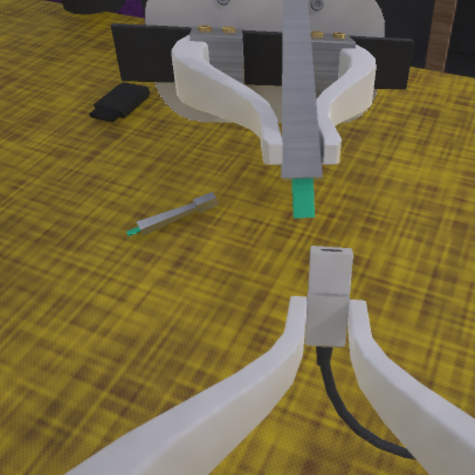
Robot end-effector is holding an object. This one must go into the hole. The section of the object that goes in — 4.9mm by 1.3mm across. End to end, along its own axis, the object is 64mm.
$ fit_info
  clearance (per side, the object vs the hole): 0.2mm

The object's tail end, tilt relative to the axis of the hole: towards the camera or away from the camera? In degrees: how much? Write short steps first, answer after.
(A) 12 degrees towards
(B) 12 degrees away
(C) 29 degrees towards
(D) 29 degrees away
If it were straight, the object would be seen about 80° from end-on
It's seen about 92° from end-on
Its tail end leans 92 - 80 = 12° away from the camera, so its tip points towards the camera
=> B
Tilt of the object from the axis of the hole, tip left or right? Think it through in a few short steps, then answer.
Tip at (304, 217)
30 mm back along its center line: (298, 80)
If it were straight, that would be at (311, 74)
The difference has a component of 14.1 px left
At about 4.71 px/mm, that's 14.1 / 4.71 = 3.0 mm
Its tail end leans asin(3.0 / 30) = 6° that way, so its tip points right
=> right
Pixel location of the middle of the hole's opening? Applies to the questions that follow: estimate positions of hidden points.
(331, 250)
